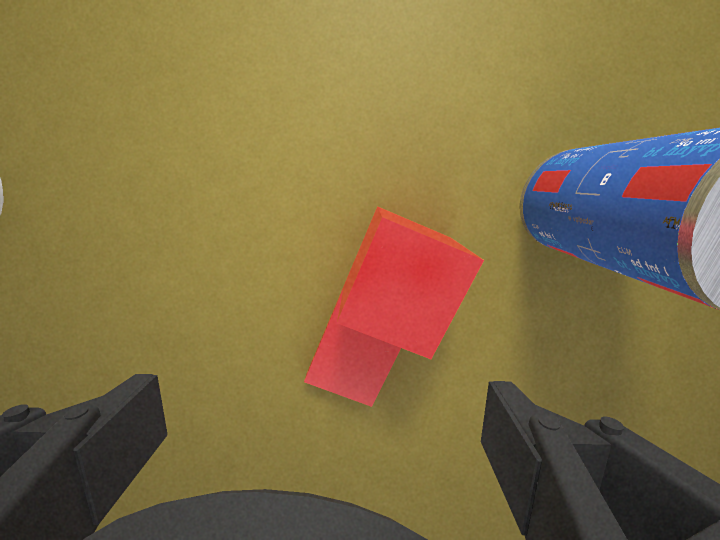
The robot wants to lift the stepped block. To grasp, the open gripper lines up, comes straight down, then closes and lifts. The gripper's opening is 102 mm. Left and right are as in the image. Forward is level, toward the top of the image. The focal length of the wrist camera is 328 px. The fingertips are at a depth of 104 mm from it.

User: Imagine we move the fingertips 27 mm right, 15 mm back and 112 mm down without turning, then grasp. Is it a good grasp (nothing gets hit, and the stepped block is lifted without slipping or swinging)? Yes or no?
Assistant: Yes

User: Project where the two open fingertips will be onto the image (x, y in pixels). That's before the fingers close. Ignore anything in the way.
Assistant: [308, 311] and [463, 314]

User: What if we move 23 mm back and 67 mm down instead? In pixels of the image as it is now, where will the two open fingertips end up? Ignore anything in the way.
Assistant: [244, 359] and [435, 363]

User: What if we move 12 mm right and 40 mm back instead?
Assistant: [214, 504] and [506, 511]

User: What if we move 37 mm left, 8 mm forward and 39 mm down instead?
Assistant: [127, 327] and [365, 332]

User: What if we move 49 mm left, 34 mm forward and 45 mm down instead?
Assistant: [99, 265] and [338, 269]

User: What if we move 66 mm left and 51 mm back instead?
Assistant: [6, 522] and [287, 529]

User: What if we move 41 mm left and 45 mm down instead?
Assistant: [133, 338] and [357, 342]

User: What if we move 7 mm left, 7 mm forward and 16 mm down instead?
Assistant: [167, 357] and [450, 362]

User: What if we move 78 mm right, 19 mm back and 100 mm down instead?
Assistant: [386, 326] and [550, 329]
